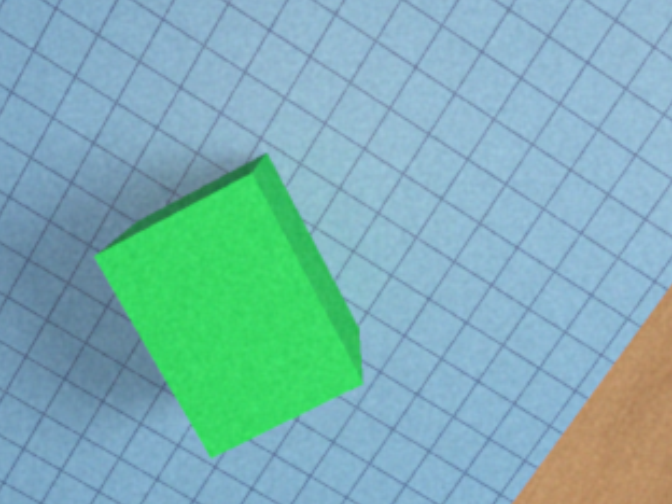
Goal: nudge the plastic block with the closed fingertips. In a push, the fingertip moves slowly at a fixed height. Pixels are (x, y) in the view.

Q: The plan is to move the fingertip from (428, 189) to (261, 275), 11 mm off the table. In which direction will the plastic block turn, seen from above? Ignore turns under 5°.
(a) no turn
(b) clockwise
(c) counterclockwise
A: a

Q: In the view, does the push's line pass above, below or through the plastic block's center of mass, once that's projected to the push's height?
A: Through it

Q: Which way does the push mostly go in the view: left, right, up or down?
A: left
